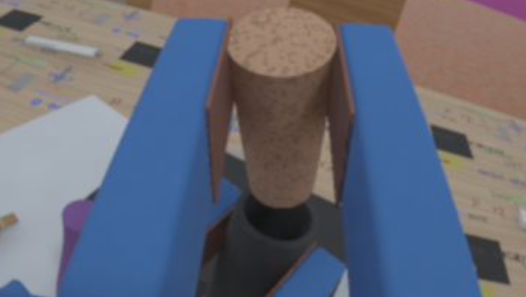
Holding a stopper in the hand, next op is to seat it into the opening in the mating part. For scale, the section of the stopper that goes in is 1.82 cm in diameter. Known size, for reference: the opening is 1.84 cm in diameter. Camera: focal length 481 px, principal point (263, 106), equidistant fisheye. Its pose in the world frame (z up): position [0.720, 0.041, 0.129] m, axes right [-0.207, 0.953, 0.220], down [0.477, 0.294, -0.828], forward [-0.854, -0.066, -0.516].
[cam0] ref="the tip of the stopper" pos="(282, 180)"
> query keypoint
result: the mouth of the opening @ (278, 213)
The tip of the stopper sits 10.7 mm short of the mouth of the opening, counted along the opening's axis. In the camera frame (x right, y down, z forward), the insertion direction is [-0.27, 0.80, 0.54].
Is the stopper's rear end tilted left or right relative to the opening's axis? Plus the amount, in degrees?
12° left
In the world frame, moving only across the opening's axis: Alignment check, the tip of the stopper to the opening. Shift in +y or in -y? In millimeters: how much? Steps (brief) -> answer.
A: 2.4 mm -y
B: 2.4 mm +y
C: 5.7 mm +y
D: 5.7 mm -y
Move right ≈ 2.4 mm, along [0.08, 1.00, -0.06]
Move away from the camera ≈ 0.0 mm, along [-1.00, 0.08, 0.02]
y: 2.4 × 1.0 + 0.0 × 0.08 = 2.4 mm
So: B
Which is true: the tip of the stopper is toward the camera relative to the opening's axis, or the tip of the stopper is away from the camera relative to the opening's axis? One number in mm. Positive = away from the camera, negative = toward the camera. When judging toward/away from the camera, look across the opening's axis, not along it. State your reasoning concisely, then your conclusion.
Leading end at (282, 180), opening at (278, 213)
Gap along the axis ≈ 10.7 mm
Pushed straight in, it lands at (270, 209)
Its miss has a component of 0.0 px away from the camera
Scale that way ≈ 2.71 px/mm
Offset = 0.0 / 2.71 = 0.0 mm
So: 0.0
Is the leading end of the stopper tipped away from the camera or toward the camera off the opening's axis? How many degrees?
18° away
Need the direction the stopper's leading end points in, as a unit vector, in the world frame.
[-0.30, 0.18, -0.94]
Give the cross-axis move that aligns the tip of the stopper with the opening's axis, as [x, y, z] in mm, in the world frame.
[0.2, 2.3, -0.1]
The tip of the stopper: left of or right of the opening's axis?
left
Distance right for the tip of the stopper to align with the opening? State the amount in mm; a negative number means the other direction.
2.4
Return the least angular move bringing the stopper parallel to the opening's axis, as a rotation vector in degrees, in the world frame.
[-14, -16, 1]
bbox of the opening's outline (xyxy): [243, 187, 312, 241]
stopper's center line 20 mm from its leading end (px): (282, 125)
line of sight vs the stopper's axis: 34°
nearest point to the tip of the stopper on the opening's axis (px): (291, 183)
